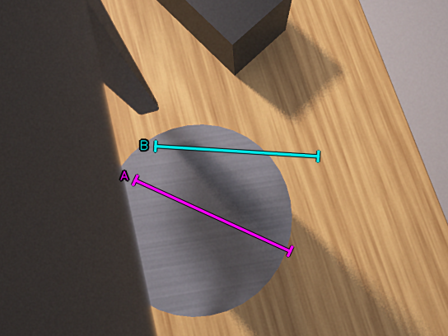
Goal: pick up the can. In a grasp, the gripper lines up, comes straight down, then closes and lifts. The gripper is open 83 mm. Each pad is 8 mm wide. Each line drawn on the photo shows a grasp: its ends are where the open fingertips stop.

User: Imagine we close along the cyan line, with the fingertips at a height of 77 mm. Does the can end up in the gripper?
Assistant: No
